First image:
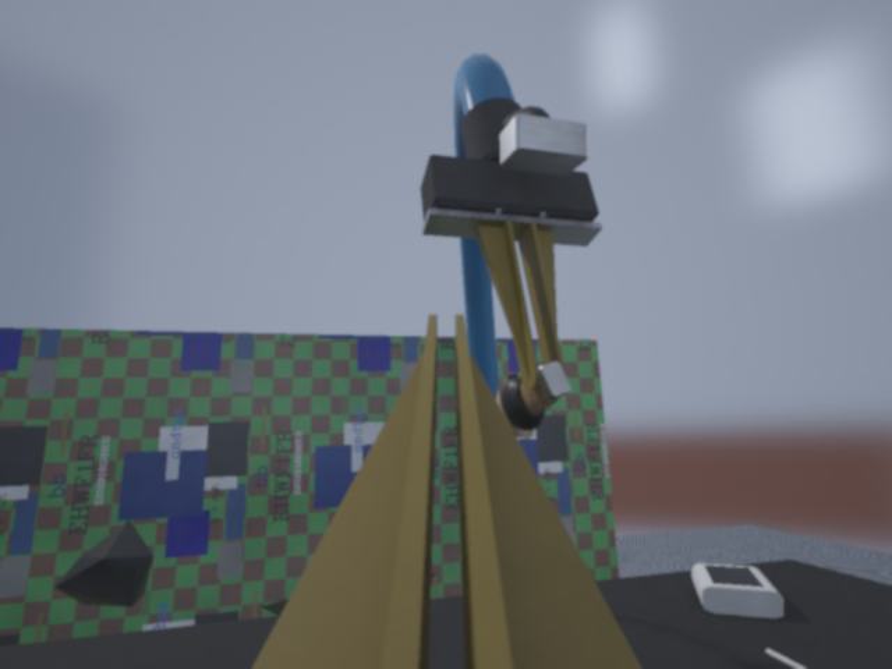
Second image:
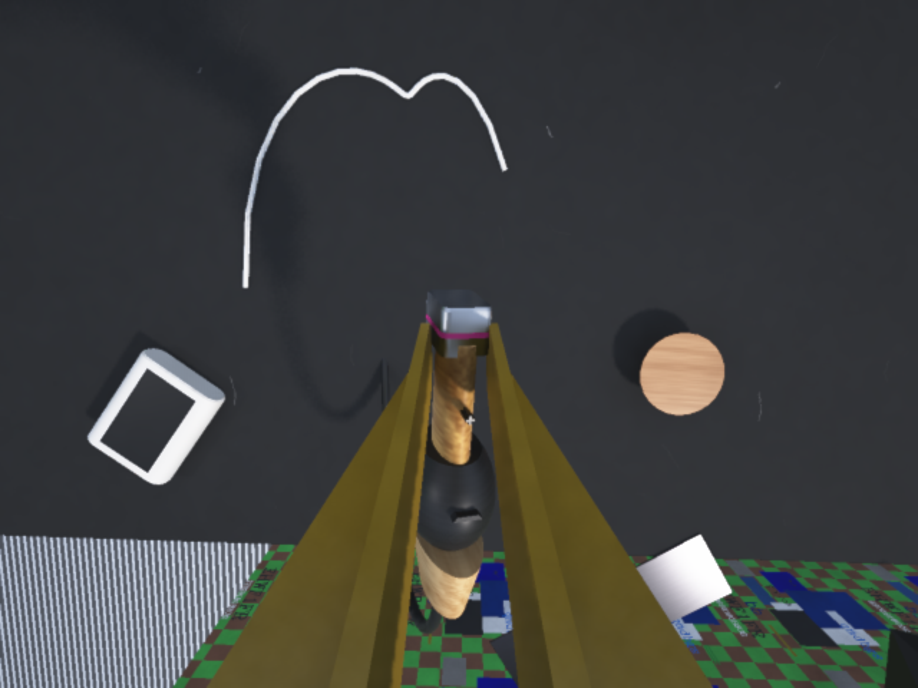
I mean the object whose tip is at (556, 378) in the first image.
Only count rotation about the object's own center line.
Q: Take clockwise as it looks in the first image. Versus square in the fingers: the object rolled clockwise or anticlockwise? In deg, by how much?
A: Anticlockwise, 15.8 deg
